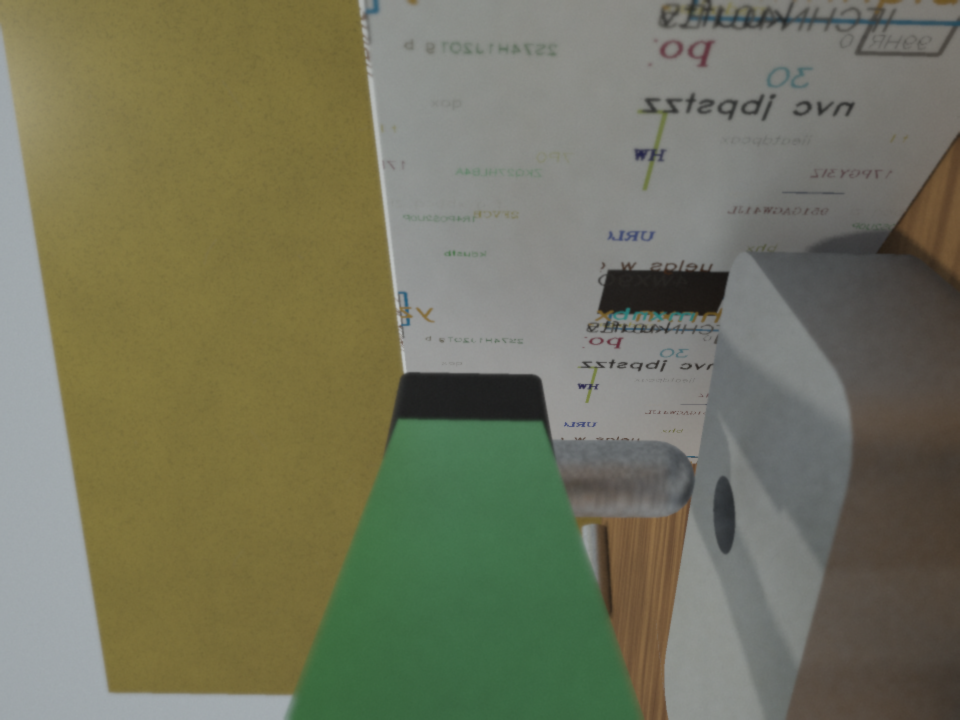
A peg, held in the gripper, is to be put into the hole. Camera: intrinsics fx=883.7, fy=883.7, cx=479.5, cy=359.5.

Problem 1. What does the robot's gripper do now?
Shift the peg 5 mm down in the image and 1 mm away from the camera. Then push it straight in.

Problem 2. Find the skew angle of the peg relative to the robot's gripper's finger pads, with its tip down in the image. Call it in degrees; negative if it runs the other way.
-1

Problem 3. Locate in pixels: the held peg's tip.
[693, 479]

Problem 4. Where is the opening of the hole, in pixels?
[723, 514]

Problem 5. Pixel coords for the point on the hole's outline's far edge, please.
[713, 513]

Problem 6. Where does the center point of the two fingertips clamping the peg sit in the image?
[469, 469]

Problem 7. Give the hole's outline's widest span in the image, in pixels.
79

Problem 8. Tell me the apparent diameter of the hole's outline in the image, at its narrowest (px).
22

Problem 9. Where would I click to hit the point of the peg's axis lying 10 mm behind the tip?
[626, 478]

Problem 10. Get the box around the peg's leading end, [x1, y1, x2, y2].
[691, 471, 694, 486]

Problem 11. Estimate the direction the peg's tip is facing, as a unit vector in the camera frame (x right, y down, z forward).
[1.00, 0.01, 0.01]

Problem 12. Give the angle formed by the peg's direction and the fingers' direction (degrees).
90

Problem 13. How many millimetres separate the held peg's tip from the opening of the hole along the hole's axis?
5 mm

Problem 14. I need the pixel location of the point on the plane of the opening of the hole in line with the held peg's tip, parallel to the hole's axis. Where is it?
[724, 479]
